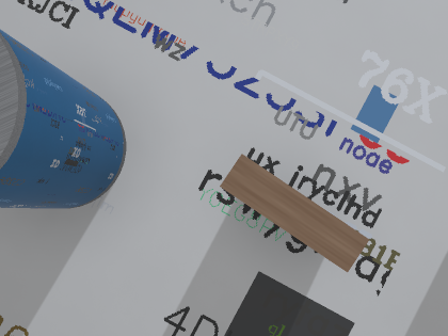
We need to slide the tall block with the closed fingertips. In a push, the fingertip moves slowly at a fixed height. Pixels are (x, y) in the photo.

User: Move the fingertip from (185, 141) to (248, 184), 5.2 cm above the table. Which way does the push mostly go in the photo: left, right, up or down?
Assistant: right

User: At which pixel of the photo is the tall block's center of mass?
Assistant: (289, 212)

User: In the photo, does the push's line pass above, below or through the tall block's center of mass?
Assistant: Through it

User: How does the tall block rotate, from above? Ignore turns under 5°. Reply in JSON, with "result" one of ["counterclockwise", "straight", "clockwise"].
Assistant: {"result": "straight"}
